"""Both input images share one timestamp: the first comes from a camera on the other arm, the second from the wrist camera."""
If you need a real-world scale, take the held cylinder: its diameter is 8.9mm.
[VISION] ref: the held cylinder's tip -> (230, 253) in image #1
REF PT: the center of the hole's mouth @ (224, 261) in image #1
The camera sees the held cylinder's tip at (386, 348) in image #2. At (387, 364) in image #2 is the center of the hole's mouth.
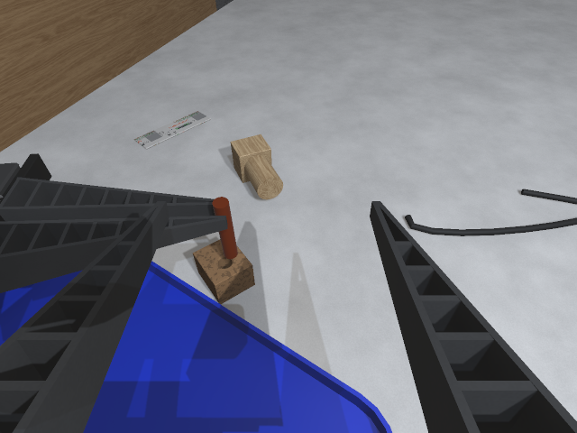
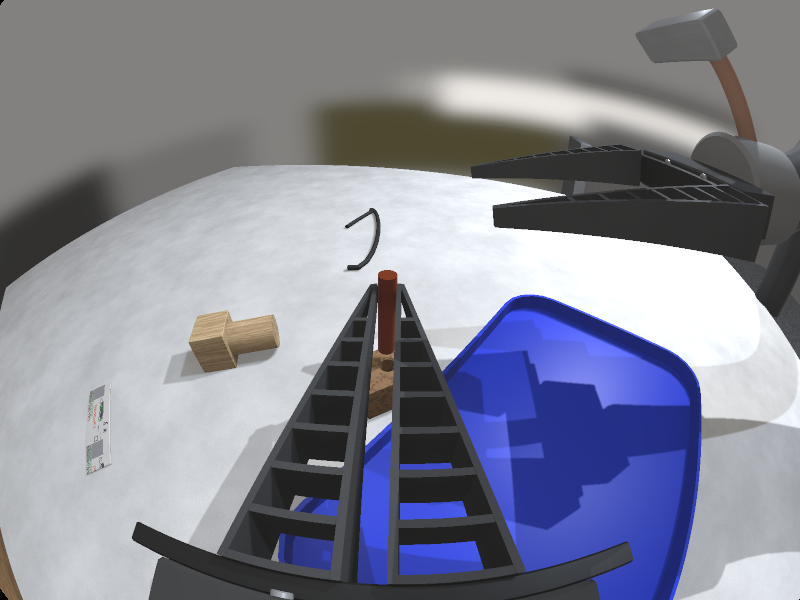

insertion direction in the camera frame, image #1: [0.01, 0.71, 0.71]
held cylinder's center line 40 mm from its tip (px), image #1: (222, 210)
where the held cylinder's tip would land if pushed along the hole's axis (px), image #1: (232, 260)
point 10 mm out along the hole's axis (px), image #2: (386, 351)
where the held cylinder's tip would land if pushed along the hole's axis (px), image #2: (386, 358)
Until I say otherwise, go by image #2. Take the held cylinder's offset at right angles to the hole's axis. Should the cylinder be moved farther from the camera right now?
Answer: No
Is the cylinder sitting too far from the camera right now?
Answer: Yes
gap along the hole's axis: 7.2 mm
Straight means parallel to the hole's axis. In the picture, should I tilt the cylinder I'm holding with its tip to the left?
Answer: No
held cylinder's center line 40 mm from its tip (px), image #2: (387, 286)
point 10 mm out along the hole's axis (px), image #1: (222, 252)
